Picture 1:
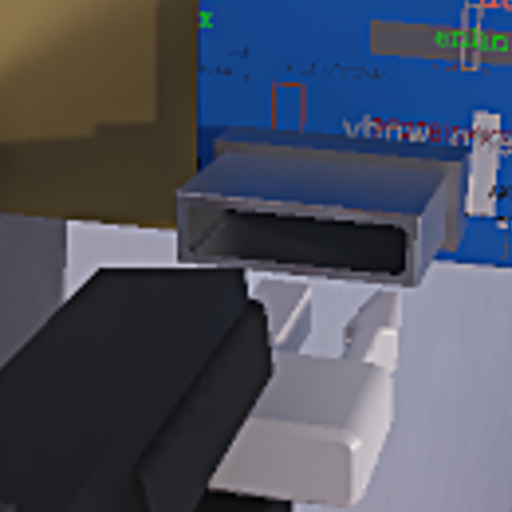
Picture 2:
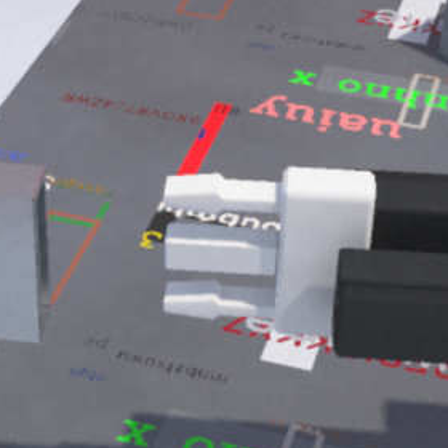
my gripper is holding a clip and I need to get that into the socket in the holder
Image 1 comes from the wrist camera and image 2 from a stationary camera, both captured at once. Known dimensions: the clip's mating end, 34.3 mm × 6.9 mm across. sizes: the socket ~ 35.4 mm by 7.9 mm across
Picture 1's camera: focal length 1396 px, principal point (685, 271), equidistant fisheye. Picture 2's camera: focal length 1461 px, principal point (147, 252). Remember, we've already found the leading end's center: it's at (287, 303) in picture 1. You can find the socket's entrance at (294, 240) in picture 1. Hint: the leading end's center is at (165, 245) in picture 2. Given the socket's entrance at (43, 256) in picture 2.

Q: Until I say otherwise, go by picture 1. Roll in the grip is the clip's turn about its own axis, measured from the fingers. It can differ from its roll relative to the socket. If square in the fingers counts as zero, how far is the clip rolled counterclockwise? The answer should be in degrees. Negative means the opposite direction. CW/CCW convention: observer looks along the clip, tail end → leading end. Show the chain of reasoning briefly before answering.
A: Across its leading end, its midline runs from (180, 290) to (399, 316)
Square in the fingers, that would run from (181, 302) to (398, 303)
So it's rolled about 7° clockwise
So: -7

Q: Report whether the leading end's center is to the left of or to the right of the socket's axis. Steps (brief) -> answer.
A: Leading end at (287, 303), socket at (294, 240)
Gap along the axis ≈ 26.4 mm
Pushed straight in, it lands at (334, 241)
Its miss has a component of 40.5 px right
Scale that way ≈ 6.26 px/mm
Offset = 40.5 / 6.26 = 6.5 mm
So: right

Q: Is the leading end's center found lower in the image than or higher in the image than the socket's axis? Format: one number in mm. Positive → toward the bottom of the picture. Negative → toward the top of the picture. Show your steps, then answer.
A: Leading end at (287, 303), socket at (294, 240)
Gap along the axis ≈ 26.4 mm
Pushed straight in, it lands at (334, 241)
Its miss has a component of 1.7 px toward the bottom of the picture
Scale that way ≈ 6.27 px/mm
Offset = 1.7 / 6.27 = 0.3 mm
So: 0.3

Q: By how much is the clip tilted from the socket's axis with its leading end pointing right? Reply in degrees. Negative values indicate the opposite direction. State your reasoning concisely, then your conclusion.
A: Leading end at (287, 303)
10 mm back along its center line: (267, 333)
If it were straight, that would be at (266, 330)
The difference has a component of 0.7 px right
At about 7.34 px/mm, that's 0.7 / 7.34 = 0.1 mm
Its tail end leans asin(0.1 / 10) = 1° that way, so its leading end points left
So: -1
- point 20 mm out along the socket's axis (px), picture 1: (256, 284)
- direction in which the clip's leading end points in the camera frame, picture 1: [0.00, -0.37, 0.93]
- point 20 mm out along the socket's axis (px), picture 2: (135, 265)
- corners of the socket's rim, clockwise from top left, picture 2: (44, 178), (50, 308), (42, 331), (36, 200)
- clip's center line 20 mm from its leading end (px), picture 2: (261, 251)
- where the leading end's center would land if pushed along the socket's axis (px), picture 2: (41, 233)

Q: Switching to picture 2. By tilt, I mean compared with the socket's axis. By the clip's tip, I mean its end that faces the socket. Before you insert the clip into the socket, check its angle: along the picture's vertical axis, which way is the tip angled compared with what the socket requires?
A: Down
